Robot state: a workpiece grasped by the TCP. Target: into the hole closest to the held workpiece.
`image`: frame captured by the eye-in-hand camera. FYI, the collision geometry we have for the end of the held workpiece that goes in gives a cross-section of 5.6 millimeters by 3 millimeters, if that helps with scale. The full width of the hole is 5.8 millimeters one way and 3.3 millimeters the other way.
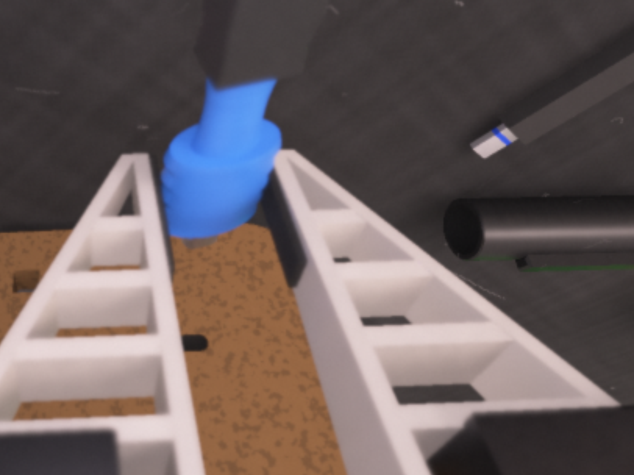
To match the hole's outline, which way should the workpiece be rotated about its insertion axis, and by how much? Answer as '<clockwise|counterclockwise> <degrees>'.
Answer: clockwise 12
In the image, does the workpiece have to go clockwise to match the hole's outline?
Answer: Yes.
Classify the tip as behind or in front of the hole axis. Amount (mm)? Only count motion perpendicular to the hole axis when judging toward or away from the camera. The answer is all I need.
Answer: behind, 3.1 mm
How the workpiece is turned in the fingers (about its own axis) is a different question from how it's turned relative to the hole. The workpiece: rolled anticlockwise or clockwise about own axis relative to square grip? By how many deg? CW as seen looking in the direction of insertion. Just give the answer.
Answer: anticlockwise, 12°
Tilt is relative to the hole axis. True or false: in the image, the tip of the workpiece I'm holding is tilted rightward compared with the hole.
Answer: False
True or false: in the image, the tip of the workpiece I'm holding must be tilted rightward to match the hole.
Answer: True
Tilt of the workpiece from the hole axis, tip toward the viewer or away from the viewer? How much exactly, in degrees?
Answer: away, 8°
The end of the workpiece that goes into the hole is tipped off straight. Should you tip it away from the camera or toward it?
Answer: toward
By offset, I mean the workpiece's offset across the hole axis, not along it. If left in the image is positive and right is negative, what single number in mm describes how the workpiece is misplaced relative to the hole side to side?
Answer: +2.0 mm
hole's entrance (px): (192,342)
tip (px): (199,238)
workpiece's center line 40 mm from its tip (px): (251,45)
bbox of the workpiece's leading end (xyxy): [181, 228, 216, 249]
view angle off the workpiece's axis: 30°
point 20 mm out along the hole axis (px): (204,279)
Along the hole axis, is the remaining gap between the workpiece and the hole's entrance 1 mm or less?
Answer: no
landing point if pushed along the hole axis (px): (184,324)
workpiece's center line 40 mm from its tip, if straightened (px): (239,8)
